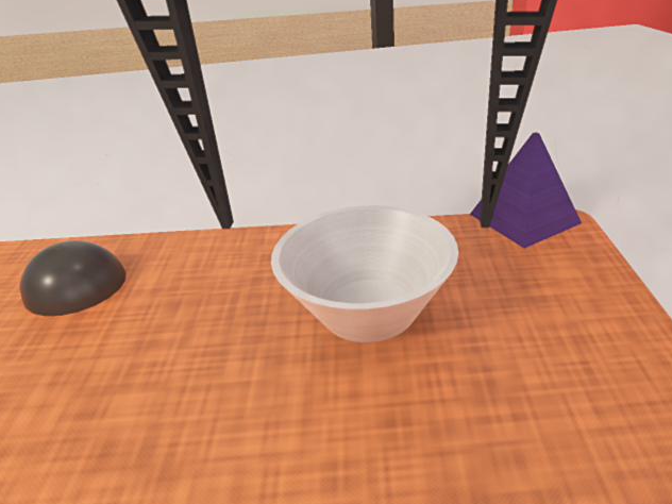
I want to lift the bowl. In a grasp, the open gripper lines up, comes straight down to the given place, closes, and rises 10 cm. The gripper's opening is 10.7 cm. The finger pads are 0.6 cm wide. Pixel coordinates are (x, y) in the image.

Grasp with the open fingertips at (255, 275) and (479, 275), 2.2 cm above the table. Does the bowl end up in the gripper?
Yes.
